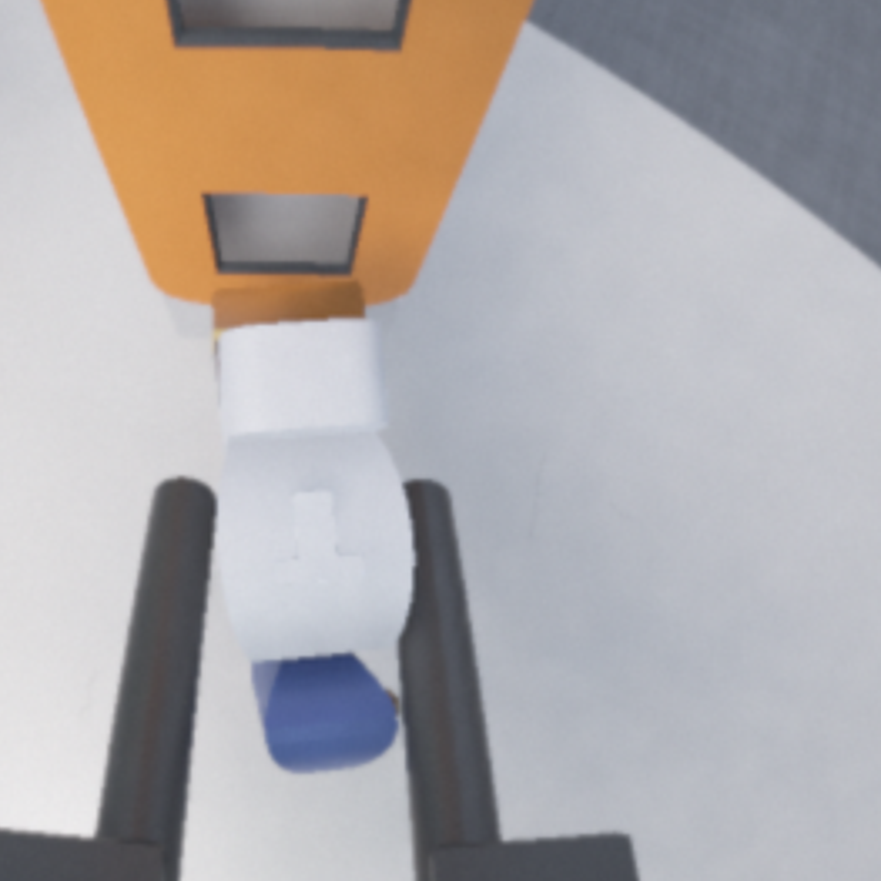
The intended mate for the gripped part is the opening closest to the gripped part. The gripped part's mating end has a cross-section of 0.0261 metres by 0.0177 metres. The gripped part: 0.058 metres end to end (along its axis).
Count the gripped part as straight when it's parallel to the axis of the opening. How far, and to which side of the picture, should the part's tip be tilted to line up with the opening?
6° to the right
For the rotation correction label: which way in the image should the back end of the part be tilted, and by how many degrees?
Left, 6°
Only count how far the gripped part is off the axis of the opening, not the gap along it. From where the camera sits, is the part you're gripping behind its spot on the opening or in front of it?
Behind
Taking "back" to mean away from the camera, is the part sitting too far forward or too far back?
too far back
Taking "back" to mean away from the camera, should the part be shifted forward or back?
forward
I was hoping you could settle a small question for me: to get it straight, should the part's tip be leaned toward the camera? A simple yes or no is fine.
No
